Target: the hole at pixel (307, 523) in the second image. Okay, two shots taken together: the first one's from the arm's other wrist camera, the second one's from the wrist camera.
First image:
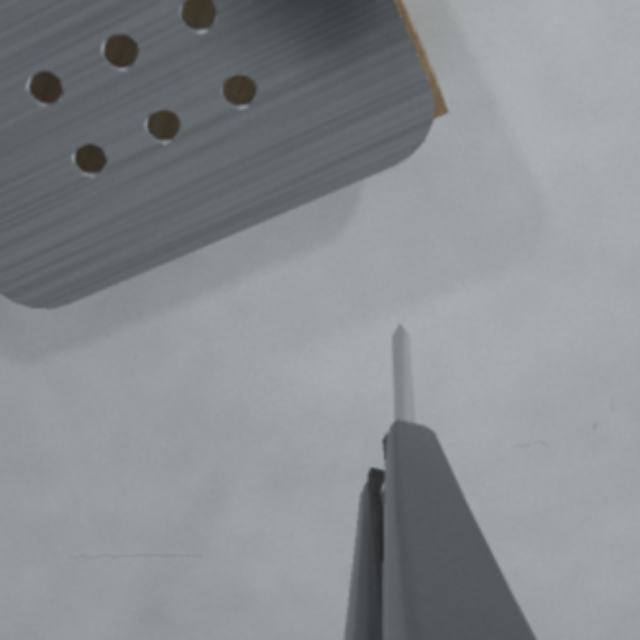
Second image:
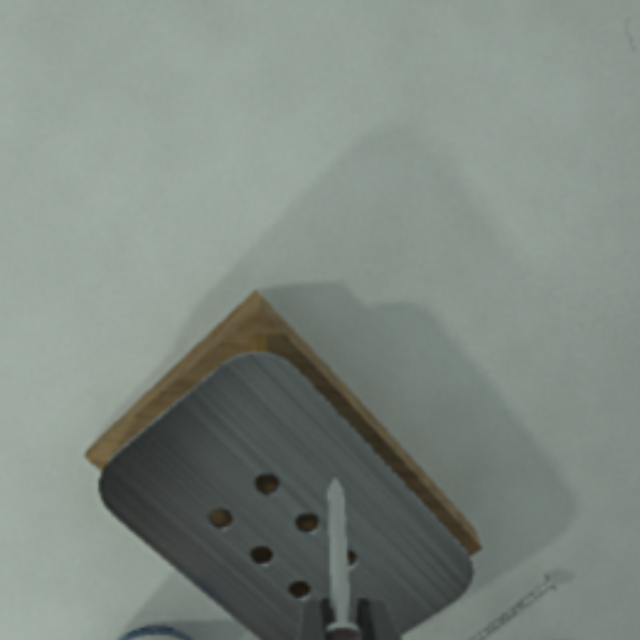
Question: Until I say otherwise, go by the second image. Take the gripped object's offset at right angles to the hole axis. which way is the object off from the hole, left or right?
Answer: right
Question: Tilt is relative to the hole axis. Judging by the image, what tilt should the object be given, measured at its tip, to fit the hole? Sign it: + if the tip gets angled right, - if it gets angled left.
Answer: -2.9°
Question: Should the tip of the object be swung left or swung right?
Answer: It should be swung left.
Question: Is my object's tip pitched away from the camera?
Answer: No.
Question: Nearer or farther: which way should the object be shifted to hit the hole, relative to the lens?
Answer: Farther
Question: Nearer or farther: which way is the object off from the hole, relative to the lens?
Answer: Nearer
